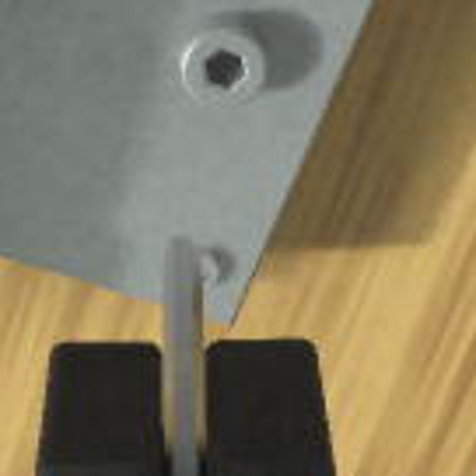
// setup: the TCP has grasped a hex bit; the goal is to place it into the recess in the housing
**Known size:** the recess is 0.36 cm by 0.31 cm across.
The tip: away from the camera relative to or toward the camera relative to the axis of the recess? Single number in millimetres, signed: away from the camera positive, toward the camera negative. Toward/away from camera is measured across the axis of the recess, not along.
13
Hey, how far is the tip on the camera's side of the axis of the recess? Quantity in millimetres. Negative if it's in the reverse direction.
-13
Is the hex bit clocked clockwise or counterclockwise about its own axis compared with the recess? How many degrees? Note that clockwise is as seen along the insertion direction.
counterclockwise, 21 deg
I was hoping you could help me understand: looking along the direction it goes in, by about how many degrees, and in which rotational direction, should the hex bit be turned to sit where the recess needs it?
21° clockwise
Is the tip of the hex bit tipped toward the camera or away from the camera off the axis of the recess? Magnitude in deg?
away, 4 deg
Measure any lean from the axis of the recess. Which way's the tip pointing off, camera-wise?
Away from the camera.
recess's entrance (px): (225, 70)
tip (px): (182, 249)
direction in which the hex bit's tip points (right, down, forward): [-0.01, -0.43, 0.90]
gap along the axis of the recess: 9 mm
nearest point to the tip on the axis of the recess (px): (229, 111)
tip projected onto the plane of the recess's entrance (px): (180, 203)
